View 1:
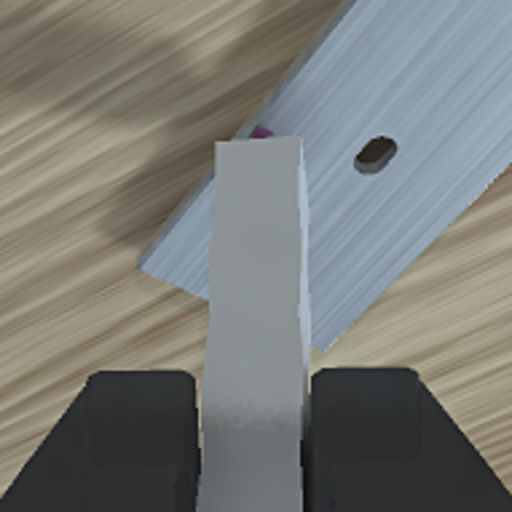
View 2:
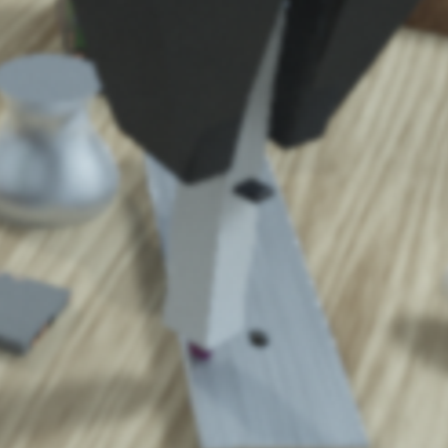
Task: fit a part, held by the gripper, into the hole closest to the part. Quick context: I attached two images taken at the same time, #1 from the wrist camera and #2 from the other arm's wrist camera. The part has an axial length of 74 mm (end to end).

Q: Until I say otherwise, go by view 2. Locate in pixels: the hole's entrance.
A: (258, 338)
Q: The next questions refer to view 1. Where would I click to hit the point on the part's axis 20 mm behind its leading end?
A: (261, 286)
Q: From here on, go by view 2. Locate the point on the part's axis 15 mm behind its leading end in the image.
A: (208, 269)
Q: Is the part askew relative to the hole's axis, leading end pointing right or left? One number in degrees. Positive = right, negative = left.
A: 2
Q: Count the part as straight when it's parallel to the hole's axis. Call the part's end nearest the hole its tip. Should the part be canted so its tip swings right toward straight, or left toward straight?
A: Left
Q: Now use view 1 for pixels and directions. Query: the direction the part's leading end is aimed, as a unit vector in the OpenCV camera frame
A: [0.01, -0.70, 0.71]
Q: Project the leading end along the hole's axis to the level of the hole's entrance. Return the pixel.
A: (264, 143)
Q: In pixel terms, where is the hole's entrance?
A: (375, 155)
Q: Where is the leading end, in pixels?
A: (264, 146)
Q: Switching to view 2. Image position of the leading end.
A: (199, 353)
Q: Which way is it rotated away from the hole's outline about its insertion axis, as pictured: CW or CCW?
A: CCW
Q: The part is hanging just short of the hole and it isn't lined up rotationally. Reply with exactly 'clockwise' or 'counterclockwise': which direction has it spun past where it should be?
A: counterclockwise
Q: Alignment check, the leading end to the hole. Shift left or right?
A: Right
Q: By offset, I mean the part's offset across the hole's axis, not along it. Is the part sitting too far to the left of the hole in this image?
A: Yes
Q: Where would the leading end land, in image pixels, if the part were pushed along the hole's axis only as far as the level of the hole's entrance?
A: (199, 355)
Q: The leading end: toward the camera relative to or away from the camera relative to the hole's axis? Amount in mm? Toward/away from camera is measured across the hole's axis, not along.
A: 6.8 mm toward
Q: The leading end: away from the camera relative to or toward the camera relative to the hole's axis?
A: Toward
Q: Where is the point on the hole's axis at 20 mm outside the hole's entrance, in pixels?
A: (279, 226)
